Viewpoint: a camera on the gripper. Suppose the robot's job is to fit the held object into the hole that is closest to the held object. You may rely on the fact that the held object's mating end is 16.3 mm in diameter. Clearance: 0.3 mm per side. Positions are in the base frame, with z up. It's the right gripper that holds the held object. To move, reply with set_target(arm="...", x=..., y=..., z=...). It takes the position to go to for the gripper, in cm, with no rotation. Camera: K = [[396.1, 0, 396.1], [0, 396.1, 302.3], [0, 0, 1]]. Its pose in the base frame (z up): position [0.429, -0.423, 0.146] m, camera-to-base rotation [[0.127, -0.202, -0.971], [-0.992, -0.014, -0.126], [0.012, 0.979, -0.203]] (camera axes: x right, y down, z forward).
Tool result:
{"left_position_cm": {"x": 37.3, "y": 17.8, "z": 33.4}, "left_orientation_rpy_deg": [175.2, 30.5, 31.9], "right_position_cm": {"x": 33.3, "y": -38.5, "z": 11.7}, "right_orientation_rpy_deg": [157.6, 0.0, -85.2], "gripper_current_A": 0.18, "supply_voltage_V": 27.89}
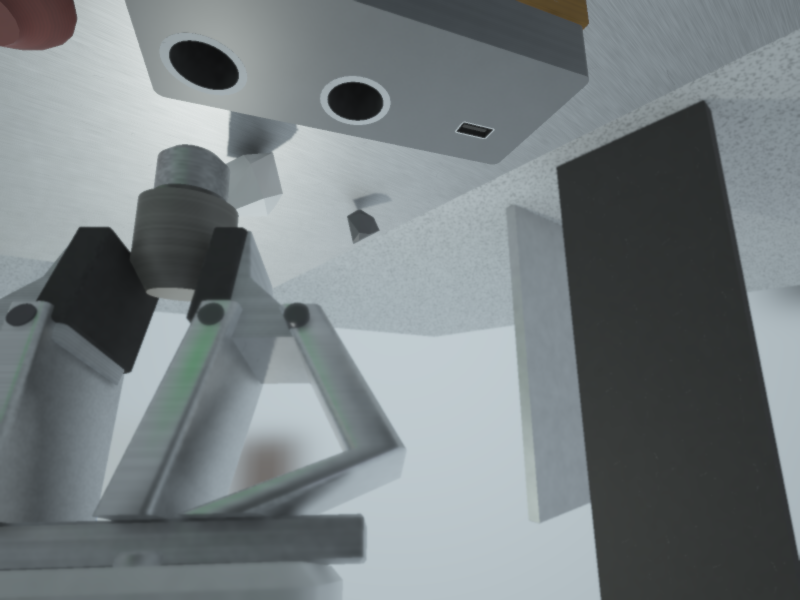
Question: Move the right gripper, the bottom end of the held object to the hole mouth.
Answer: set_target(arm="right", x=33.3, y=-38.5, z=9.0)
